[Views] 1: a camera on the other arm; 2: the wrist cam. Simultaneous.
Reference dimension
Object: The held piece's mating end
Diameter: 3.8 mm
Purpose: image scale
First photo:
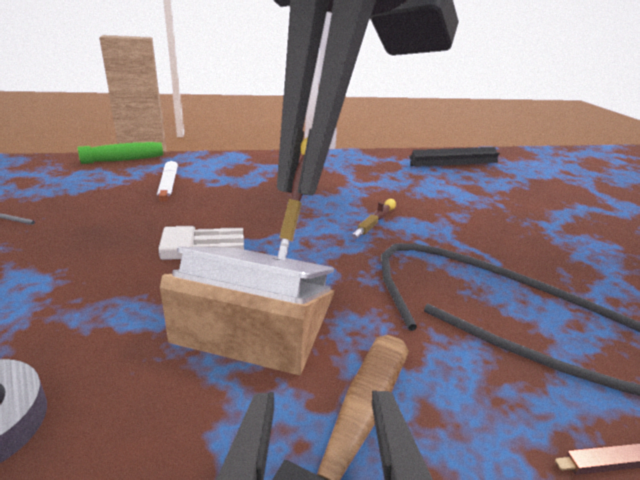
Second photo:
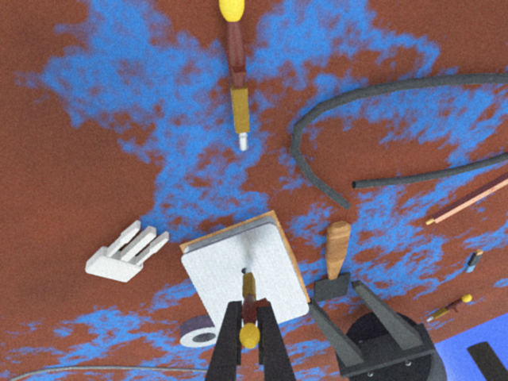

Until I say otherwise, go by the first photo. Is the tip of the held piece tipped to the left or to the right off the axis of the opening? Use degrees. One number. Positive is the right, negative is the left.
-3

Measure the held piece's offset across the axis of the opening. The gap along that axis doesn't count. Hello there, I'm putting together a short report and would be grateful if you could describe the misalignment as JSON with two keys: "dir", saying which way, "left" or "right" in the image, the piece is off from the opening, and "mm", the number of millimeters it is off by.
{"dir": "right", "mm": 2.4}

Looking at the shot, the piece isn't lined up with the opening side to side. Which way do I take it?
Left

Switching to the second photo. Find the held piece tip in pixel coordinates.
x=248, y=269

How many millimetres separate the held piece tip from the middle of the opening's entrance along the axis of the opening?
0.3 mm

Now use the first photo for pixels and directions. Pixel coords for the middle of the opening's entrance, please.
x=276, y=259

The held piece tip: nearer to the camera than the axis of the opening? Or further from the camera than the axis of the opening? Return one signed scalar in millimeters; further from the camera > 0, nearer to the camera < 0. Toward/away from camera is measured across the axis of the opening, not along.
-0.6

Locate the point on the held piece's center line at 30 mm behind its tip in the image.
x=295, y=200

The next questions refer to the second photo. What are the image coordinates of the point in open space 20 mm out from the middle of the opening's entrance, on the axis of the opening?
x=244, y=291

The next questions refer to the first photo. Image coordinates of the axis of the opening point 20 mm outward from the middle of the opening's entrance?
x=283, y=218

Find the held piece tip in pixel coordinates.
x=281, y=259

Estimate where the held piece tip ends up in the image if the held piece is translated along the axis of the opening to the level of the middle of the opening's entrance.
x=280, y=260

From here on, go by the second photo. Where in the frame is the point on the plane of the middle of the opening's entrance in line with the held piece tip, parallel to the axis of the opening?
x=248, y=269

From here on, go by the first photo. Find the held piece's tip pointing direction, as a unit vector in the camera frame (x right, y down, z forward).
[-0.23, 0.97, -0.08]

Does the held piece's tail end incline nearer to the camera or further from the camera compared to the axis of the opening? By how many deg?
further, 4°

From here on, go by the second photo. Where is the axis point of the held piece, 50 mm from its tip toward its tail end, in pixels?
x=249, y=323

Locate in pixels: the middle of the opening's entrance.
x=244, y=270

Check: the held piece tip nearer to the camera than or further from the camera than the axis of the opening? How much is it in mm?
nearer, 1.0 mm
